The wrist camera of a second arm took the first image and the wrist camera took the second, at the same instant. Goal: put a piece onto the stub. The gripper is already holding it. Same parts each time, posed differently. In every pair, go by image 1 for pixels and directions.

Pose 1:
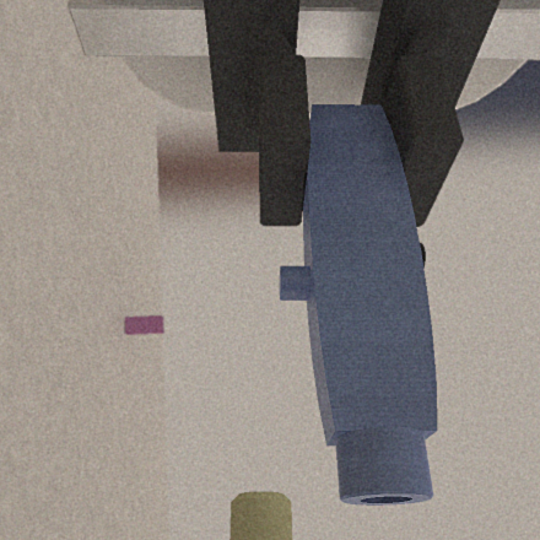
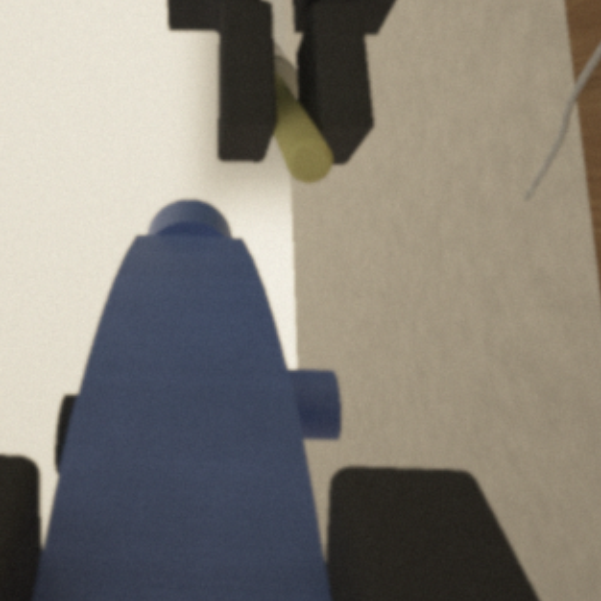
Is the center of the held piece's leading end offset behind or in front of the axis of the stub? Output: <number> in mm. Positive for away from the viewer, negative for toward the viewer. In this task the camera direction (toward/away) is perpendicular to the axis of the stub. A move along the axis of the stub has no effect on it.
13.1
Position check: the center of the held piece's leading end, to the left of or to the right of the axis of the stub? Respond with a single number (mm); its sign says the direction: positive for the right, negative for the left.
14.2
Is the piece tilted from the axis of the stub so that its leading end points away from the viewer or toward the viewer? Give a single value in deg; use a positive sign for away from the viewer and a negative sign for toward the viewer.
0
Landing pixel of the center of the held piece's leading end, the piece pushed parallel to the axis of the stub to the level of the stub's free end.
[386, 506]
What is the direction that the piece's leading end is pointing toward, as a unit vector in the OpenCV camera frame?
[0.00, 0.91, -0.42]

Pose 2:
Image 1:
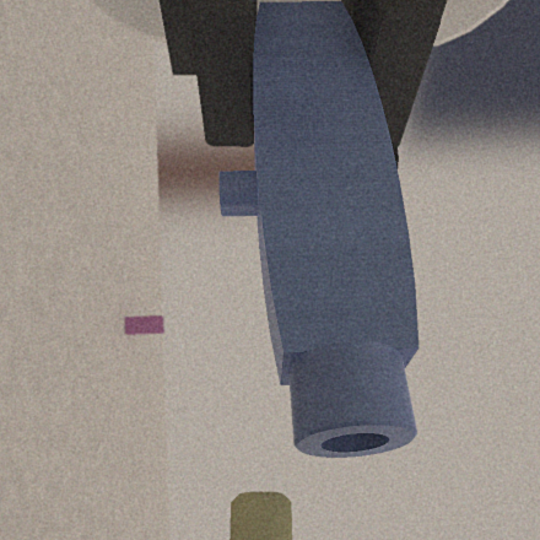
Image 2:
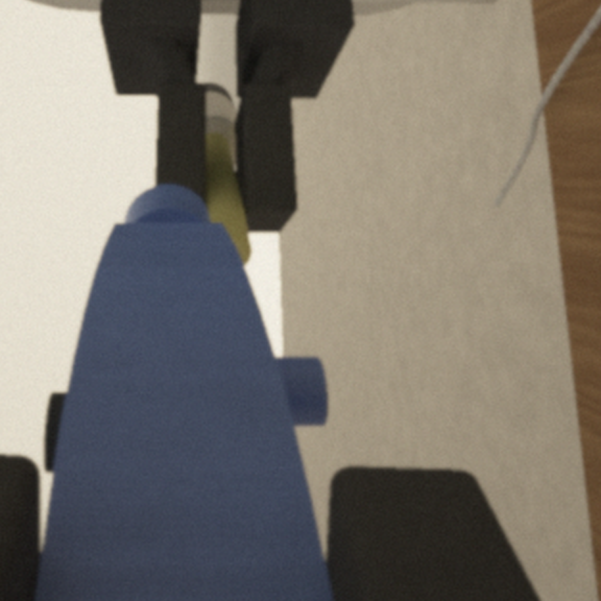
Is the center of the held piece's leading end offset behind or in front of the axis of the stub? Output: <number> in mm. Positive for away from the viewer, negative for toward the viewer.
-5.0
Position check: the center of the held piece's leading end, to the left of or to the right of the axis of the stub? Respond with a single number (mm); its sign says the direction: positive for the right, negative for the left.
9.5
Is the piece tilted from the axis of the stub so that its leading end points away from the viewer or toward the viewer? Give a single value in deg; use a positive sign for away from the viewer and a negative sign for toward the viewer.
-1
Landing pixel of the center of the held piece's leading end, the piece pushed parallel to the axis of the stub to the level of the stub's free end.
[358, 485]
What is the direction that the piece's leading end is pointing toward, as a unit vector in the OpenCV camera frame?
[0.04, 0.90, -0.44]

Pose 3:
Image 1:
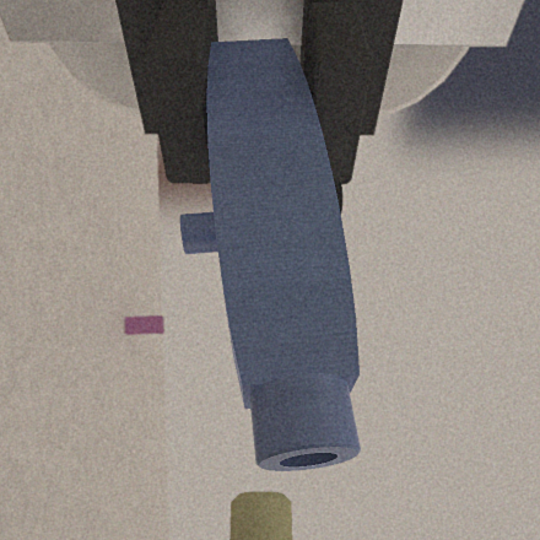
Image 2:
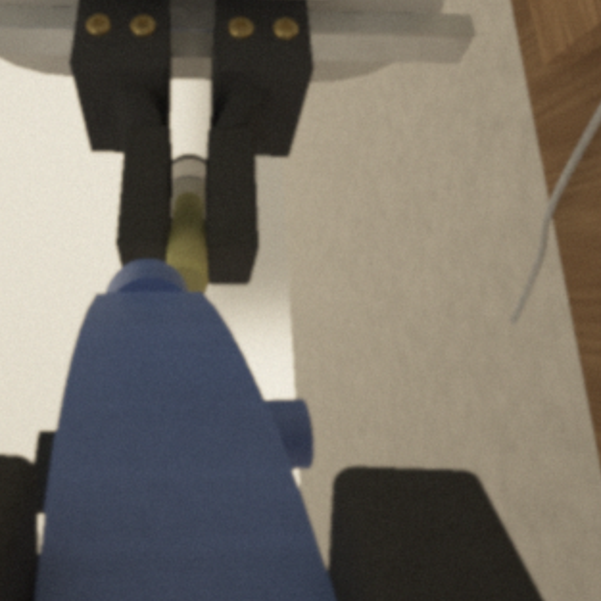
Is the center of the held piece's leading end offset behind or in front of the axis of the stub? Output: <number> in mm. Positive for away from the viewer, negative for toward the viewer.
1.7
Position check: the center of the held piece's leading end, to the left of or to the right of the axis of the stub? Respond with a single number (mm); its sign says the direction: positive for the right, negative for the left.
5.2
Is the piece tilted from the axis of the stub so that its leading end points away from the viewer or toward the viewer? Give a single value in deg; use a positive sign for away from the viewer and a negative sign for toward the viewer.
0
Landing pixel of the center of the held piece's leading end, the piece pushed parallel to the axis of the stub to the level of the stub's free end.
[310, 496]
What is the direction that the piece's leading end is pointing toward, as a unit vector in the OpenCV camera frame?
[0.11, 0.90, -0.42]

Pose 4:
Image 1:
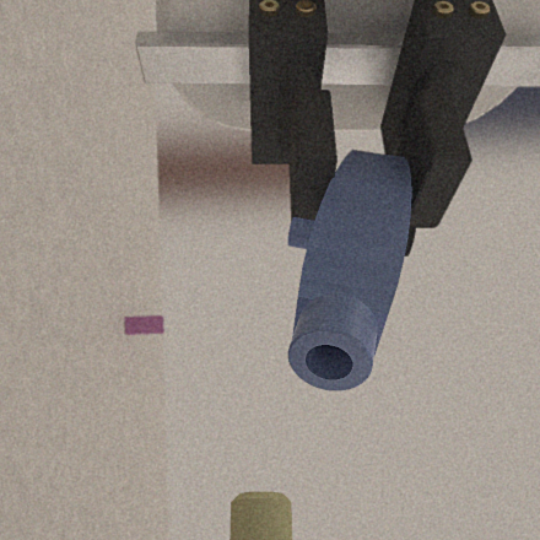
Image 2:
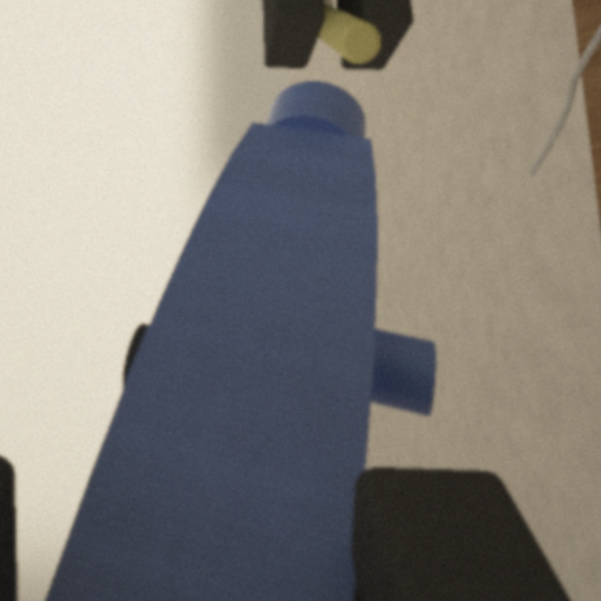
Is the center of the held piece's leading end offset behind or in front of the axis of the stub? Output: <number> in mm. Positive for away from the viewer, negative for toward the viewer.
8.0
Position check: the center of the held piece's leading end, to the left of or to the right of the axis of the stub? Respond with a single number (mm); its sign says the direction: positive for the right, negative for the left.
8.6
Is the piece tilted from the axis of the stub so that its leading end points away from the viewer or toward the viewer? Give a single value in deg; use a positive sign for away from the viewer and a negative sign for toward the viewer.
-22
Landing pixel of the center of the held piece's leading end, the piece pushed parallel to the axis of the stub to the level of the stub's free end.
[338, 503]
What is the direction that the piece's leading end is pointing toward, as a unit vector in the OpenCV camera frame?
[-0.26, 0.68, -0.69]
